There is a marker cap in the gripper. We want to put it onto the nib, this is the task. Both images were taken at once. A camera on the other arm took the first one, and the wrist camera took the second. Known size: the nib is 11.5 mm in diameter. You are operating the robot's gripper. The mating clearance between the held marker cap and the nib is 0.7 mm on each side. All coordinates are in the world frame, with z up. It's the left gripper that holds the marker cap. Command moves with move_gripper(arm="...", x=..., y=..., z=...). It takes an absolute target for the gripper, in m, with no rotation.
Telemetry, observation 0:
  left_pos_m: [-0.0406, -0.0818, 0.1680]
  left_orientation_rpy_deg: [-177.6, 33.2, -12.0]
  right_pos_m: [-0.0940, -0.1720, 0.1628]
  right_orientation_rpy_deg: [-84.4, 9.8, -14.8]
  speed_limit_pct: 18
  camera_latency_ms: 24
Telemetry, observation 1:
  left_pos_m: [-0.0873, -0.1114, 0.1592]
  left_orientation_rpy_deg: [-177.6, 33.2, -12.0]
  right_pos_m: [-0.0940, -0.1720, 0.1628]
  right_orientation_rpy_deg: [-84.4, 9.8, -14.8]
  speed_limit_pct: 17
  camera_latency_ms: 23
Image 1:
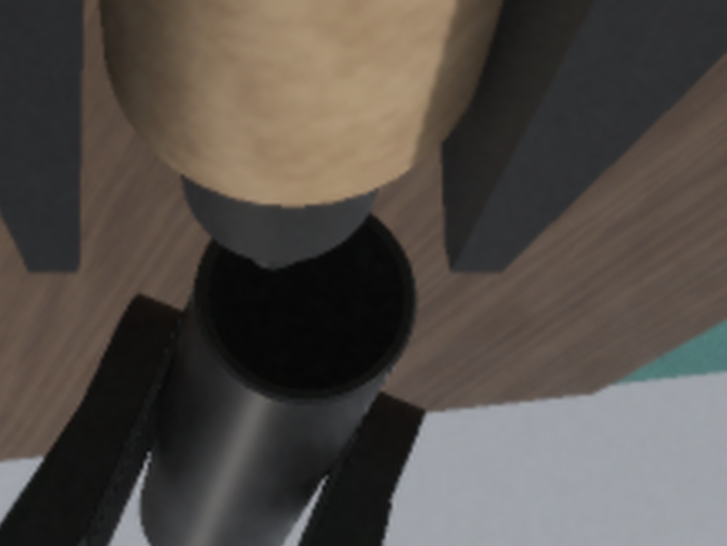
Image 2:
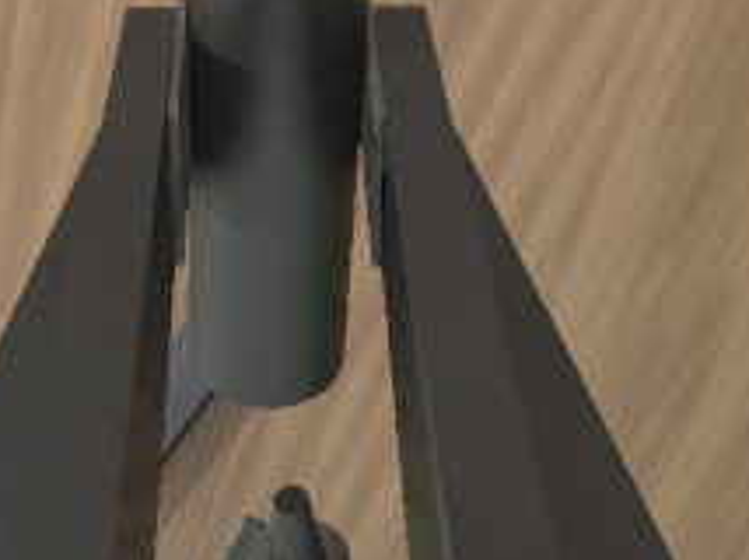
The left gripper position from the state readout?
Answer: [-0.0873, -0.1114, 0.1592]
